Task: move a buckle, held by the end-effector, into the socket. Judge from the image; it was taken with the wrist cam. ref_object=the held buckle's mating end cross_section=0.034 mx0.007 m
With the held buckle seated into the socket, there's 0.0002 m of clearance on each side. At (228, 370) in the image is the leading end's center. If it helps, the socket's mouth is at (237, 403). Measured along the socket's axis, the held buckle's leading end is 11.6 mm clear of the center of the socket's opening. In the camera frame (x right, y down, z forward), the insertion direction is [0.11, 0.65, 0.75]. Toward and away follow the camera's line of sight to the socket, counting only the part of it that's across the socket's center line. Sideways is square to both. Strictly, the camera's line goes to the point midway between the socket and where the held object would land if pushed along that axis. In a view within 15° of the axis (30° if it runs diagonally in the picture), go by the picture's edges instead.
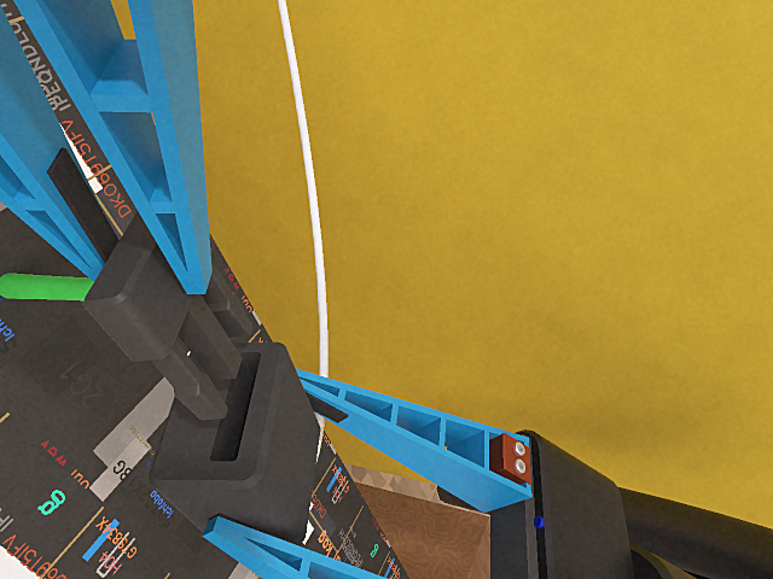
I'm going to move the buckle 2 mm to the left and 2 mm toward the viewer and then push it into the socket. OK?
No. Swing the buckle's rear end 3° to the right and 8° toward the viewer, pivoting on its leading end. Then make that move, and slide it straight in.
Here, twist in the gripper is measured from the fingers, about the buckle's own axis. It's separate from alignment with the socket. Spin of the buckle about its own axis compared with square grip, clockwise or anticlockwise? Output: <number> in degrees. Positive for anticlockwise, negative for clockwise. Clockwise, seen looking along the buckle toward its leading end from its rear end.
-1
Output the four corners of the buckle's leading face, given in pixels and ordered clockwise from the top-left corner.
(230, 328), (253, 326), (225, 418), (199, 420)
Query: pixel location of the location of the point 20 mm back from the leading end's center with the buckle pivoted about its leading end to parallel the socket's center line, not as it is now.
(201, 325)
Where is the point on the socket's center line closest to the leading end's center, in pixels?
(223, 381)
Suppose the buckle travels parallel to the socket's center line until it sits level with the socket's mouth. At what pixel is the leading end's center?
(241, 392)
